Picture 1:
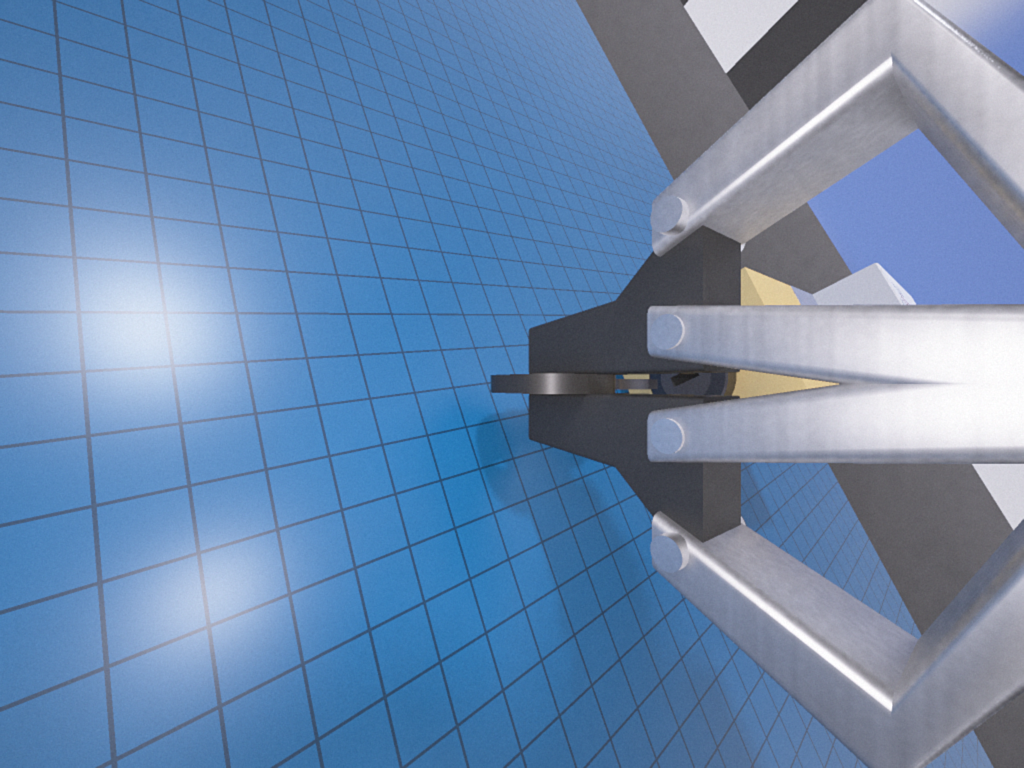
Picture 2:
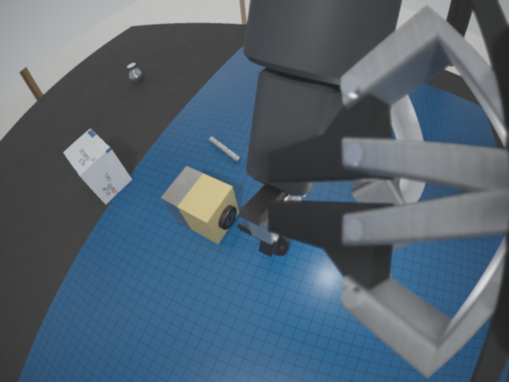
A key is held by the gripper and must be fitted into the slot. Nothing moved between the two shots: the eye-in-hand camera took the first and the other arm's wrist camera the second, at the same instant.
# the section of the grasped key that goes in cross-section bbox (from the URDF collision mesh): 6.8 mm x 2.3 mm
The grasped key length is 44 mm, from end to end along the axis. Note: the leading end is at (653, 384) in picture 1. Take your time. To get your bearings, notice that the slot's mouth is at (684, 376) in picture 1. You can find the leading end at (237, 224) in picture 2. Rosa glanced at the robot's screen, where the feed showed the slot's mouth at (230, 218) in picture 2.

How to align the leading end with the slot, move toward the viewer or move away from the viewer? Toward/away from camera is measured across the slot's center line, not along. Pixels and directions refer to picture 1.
toward

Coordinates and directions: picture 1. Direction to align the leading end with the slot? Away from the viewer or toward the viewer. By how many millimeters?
toward, 4.2 mm

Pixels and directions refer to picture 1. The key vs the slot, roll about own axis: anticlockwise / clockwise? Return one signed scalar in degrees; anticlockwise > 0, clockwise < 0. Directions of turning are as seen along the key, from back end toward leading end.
-23

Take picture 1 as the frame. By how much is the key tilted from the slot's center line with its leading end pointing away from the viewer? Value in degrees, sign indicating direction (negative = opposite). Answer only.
0

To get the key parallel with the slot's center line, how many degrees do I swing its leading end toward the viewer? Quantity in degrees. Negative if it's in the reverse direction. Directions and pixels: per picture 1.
0

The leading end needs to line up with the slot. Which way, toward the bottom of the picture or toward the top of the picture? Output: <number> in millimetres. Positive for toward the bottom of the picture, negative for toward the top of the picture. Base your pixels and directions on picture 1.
-1.9

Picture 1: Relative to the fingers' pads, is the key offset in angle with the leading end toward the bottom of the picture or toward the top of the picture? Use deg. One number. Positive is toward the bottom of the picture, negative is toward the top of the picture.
0
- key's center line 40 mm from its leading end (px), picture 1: (526, 383)
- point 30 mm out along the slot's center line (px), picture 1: (604, 374)
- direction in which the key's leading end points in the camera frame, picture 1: [0.79, 0.00, 0.61]
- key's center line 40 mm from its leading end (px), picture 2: (283, 246)
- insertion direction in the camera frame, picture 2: [-0.87, -0.38, 0.32]
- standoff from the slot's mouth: 6.5 mm
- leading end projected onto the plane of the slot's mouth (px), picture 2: (231, 221)
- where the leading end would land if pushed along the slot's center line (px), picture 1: (668, 384)
